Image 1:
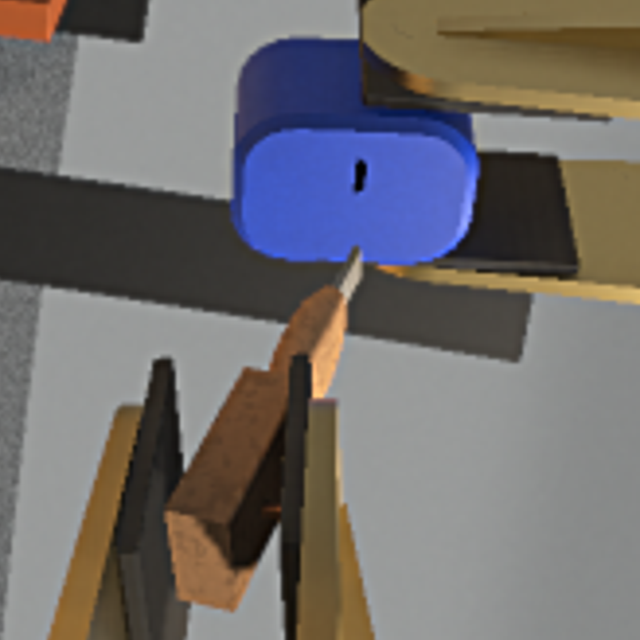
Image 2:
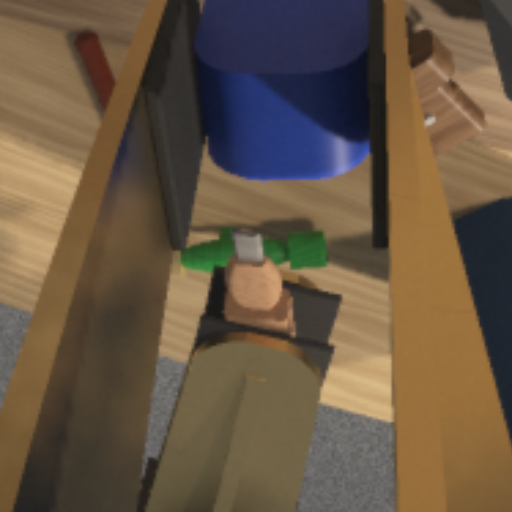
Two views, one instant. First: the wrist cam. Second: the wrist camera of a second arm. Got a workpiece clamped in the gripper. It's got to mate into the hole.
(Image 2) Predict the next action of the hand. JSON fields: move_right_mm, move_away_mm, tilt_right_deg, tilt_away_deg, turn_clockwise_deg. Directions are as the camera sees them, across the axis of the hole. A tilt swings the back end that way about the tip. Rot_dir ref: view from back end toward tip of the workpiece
{"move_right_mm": 4.7, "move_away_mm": -1.8, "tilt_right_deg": -1, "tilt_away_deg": -19, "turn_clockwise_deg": 5}
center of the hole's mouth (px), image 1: (360, 176)
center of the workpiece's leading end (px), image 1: (358, 261)
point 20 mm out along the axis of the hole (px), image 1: (366, 301)
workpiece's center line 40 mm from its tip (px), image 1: (200, 560)
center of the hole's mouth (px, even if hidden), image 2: (269, 122)
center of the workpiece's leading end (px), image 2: (245, 234)
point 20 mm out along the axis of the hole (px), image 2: (280, 239)
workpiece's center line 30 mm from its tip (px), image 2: (260, 320)
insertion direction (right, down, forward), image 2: [0.00, -0.82, -0.57]
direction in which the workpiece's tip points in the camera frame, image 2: [0.04, -0.59, -0.81]
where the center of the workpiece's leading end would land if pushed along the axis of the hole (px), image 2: (231, 117)
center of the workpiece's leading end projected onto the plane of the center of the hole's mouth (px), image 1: (353, 138)
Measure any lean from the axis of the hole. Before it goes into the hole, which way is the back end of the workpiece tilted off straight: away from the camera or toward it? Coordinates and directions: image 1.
The back end is tilted 4.3° toward the camera.
